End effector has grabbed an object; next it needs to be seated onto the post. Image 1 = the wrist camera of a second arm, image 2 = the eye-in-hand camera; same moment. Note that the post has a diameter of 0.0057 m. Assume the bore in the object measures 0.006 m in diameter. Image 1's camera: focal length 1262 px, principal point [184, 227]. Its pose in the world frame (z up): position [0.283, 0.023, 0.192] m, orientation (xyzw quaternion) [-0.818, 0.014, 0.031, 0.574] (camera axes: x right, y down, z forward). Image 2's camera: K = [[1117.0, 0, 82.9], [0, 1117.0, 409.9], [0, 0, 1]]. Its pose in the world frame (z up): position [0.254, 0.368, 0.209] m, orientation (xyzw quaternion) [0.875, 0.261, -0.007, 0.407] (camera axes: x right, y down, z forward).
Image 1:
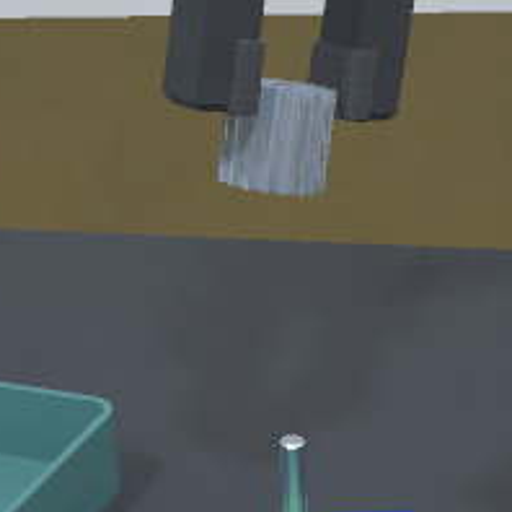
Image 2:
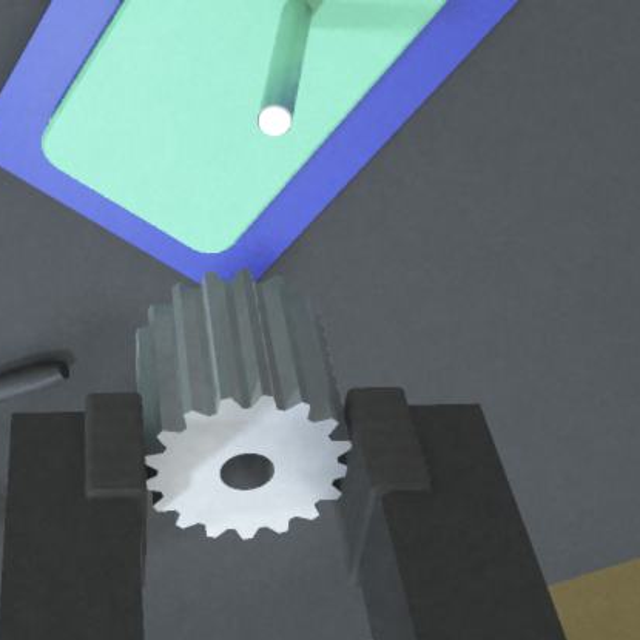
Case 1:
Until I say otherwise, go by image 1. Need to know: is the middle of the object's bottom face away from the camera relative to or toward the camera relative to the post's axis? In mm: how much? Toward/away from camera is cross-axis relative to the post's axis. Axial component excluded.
4.7 mm away
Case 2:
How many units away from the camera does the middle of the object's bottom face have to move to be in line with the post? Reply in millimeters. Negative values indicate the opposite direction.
-4.7
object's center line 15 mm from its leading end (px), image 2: [241, 430]
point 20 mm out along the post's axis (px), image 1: [288, 360]
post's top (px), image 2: [274, 121]
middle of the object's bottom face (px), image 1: [269, 184]
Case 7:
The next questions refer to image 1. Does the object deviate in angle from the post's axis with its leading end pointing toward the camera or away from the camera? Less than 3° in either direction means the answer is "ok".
toward
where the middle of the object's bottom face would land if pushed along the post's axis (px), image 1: [281, 430]
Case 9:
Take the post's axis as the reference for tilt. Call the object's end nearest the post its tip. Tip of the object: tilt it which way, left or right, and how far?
10° to the right
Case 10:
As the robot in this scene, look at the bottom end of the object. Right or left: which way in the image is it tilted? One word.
left
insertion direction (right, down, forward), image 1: [0.07, 0.94, 0.34]
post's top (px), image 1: [292, 440]
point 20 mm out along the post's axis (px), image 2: [259, 192]
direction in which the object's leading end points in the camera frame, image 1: [-0.12, 0.97, 0.20]
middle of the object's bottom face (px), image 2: [228, 343]
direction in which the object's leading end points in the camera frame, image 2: [0.00, -0.70, 0.72]
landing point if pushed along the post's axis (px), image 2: [280, 93]
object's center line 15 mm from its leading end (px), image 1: [279, 115]
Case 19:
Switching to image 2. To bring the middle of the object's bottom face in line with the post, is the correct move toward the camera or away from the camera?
away
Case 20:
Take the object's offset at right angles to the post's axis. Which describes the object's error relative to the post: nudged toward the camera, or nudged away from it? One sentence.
It's nudged toward the camera.
